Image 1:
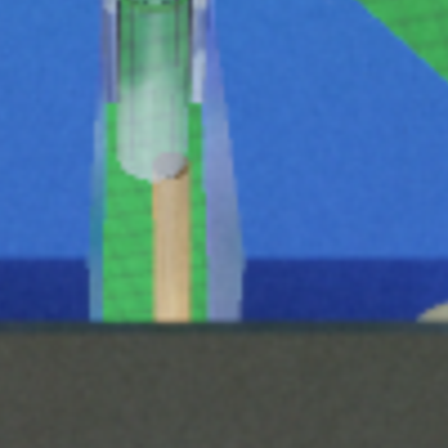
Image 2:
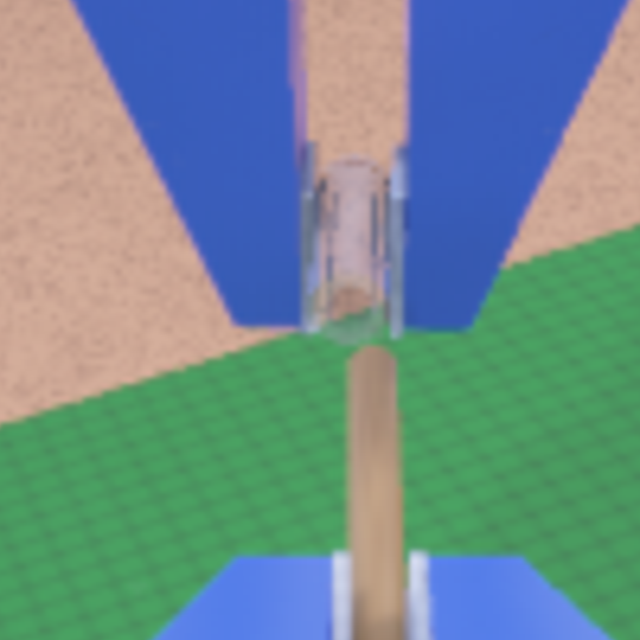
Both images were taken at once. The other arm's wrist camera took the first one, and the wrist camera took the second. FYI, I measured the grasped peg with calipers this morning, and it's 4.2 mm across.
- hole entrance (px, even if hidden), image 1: [152, 155]
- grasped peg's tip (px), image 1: [171, 165]
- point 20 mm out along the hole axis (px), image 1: [151, 279]
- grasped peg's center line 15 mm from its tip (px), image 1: [172, 253]
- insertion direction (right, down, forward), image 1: [0.00, -0.78, -0.63]
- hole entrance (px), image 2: [349, 308]
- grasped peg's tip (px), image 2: [372, 366]
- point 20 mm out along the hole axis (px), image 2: [344, 426]
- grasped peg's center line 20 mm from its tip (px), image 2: [375, 496]
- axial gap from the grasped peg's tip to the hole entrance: 5 mm
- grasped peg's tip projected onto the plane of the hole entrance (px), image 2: [373, 341]
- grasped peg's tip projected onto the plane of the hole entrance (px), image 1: [171, 135]
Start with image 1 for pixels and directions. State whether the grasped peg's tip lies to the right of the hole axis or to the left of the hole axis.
right
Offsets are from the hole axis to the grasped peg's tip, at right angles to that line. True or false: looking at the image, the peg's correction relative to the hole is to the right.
False
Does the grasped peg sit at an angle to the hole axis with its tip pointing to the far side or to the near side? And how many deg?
1° to the near side
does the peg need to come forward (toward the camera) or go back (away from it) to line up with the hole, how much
forward, 3 mm
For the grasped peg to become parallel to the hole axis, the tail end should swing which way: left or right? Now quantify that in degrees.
1° left
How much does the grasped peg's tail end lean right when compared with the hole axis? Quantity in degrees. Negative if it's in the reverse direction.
1
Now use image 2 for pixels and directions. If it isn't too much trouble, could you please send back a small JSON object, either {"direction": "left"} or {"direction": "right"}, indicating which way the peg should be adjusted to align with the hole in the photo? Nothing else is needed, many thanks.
{"direction": "left"}
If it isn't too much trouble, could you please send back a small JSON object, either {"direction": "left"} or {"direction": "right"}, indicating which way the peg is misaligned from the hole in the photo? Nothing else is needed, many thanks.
{"direction": "right"}
